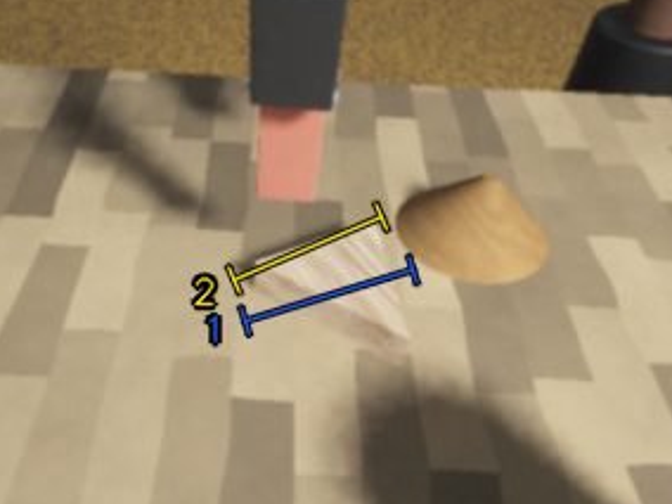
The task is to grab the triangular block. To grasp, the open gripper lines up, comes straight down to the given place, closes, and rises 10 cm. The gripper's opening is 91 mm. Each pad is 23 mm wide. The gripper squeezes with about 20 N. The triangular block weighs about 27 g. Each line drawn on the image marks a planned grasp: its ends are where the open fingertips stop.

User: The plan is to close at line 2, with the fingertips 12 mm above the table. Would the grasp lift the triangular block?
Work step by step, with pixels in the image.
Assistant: Open fingertips: (234, 279) and (381, 217)
Way in: clear.
The fingers overlap it by 7 mm from their tips.
Width at the pads: 67 mm
Once gripped, the pads press on it head-on.
Weight: about 27 g
Center of mass: (342, 284), 22 mm horizontally from the middle of where it's gripped
The pads can hold that.
Answer: Yes.
